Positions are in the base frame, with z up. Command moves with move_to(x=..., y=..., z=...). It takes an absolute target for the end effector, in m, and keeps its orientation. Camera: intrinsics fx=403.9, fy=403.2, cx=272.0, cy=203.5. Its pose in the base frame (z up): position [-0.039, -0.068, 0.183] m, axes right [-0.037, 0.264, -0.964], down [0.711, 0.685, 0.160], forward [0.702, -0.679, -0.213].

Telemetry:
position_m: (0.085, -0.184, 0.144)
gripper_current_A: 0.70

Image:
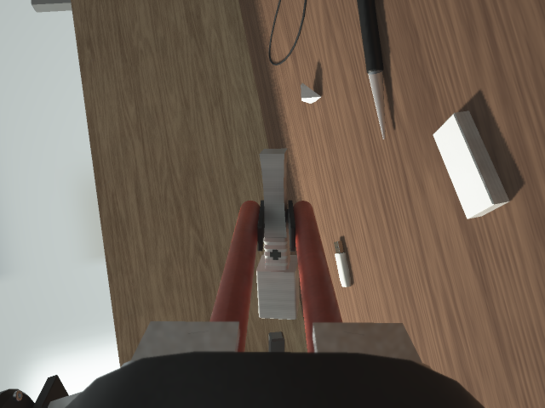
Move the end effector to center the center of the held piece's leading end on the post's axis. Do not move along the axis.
move_to(x=0.083, y=-0.181, z=0.146)
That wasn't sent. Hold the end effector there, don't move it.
move_to(x=0.085, y=-0.184, z=0.144)
